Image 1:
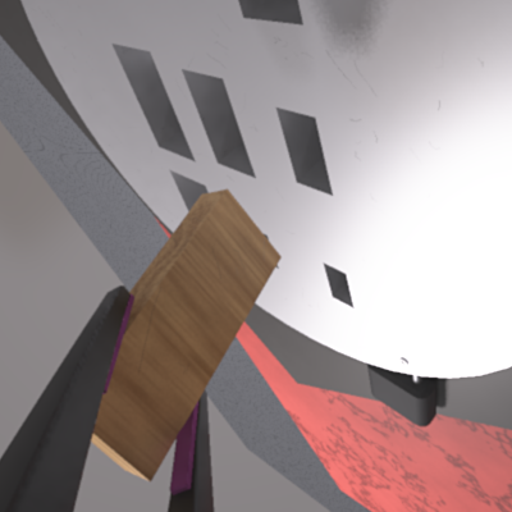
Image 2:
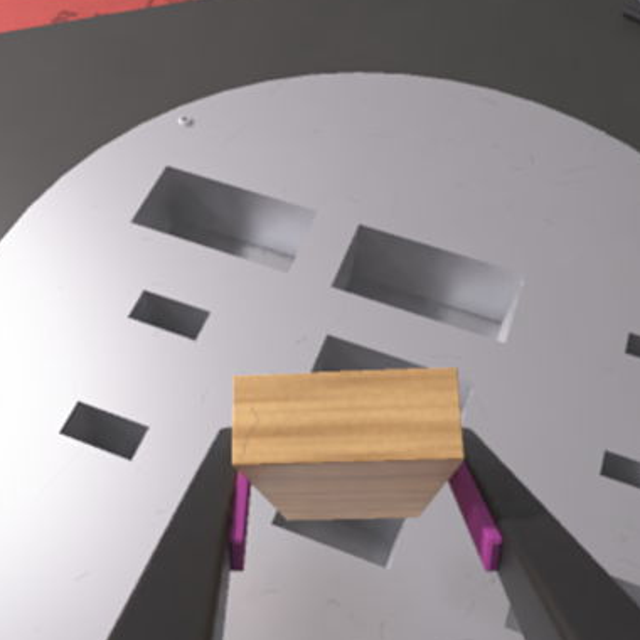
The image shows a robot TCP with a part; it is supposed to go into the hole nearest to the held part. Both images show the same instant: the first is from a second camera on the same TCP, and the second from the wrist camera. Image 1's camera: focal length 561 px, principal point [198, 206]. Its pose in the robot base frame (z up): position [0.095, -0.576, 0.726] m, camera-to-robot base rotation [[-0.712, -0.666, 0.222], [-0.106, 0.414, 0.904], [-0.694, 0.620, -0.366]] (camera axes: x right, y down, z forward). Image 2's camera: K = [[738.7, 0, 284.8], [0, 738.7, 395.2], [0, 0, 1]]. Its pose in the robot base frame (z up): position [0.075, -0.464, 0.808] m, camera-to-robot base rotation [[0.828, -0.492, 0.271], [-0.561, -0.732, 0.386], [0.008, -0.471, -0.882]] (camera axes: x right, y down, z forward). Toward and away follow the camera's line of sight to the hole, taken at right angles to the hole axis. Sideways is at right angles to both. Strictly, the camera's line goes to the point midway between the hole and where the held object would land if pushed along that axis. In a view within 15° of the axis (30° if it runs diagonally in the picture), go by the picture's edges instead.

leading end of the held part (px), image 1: [242, 225]
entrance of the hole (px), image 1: [305, 152]
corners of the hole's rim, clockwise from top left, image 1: [275, 107], [315, 117], [333, 196], [296, 182]
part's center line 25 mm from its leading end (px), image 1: [198, 291]
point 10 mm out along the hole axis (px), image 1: [285, 171]
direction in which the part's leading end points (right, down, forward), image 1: [0.51, -0.69, 0.52]
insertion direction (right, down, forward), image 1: [0.69, -0.62, 0.37]
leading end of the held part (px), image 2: [351, 491]
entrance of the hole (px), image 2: [339, 518]
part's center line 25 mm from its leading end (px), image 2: [350, 473]
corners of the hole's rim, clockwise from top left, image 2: [293, 471], [408, 513], [389, 569], [270, 524]
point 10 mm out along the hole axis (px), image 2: [342, 505]
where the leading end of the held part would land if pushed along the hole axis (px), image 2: [339, 542]
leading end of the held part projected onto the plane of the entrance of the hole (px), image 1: [318, 152]
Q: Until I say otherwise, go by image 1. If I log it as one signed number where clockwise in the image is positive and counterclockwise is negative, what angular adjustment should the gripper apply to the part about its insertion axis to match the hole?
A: 21°
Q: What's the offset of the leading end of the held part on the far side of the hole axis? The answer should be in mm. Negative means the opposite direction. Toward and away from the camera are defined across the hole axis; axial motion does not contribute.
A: -5.6
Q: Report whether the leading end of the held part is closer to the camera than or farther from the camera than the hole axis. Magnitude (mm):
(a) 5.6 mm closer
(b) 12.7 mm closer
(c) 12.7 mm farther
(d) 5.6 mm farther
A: a
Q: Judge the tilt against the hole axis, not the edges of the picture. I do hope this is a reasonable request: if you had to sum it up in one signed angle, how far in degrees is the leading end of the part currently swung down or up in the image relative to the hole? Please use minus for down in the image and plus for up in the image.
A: +11°
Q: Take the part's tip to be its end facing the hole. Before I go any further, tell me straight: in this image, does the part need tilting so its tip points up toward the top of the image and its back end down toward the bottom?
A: No
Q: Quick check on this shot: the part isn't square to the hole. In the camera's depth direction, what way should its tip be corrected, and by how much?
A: Toward the camera, 10°
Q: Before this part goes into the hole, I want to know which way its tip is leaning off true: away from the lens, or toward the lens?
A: Away from the lens
